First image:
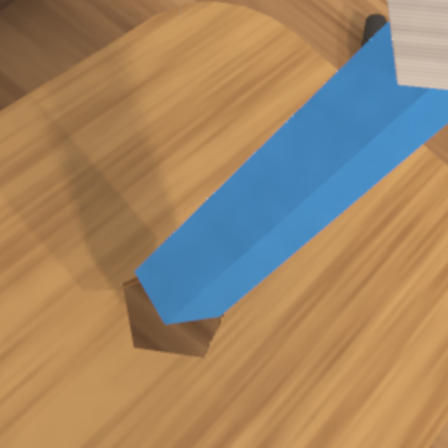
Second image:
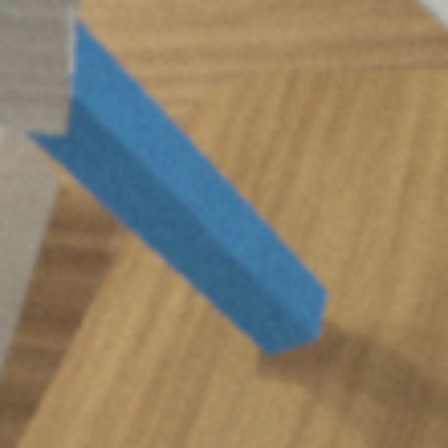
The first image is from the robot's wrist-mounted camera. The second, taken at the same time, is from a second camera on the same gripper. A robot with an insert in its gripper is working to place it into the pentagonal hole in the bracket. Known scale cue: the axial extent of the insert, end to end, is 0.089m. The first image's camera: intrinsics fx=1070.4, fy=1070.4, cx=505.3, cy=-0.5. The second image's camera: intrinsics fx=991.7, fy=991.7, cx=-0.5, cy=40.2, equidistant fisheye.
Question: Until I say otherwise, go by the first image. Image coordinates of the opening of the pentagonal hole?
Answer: [175, 308]
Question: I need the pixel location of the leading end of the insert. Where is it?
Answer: [183, 281]
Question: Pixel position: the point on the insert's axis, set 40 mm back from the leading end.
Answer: [372, 106]
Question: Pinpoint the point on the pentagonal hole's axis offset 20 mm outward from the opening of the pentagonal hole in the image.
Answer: [224, 226]
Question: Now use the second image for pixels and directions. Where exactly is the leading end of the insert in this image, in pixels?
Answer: [290, 315]
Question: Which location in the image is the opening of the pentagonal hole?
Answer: [297, 346]
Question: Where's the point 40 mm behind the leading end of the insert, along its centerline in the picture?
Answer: [123, 149]
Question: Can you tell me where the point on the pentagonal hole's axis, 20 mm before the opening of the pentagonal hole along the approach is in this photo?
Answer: [256, 267]
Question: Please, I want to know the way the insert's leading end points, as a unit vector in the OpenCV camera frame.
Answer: [0.63, 0.61, 0.48]
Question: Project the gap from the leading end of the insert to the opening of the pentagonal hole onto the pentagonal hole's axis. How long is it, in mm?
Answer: 7.2 mm
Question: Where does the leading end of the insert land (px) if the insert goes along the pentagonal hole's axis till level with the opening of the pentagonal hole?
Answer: [303, 342]
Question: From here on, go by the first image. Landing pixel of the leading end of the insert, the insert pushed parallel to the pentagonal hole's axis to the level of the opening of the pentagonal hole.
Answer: [166, 308]
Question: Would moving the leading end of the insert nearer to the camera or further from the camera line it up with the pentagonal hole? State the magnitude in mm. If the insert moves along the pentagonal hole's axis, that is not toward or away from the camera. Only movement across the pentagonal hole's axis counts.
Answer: further, 0.6 mm
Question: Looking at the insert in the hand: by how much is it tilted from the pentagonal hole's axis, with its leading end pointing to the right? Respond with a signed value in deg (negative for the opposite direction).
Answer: -11
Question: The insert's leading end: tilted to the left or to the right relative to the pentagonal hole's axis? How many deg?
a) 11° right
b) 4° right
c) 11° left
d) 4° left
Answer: c
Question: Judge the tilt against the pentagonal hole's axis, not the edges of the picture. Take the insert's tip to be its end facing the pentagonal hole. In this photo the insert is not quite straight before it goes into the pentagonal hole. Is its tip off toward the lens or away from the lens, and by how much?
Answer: Toward the lens, 4°
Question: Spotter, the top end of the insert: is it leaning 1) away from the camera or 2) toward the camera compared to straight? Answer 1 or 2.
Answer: 1
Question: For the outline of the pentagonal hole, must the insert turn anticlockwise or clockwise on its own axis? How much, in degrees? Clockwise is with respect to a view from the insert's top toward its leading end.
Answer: clockwise, 22°
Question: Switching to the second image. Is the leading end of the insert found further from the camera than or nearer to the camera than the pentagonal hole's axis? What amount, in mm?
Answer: further, 0.1 mm
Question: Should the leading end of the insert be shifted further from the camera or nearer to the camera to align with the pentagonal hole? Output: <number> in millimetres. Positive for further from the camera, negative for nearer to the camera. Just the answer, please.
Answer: -0.1
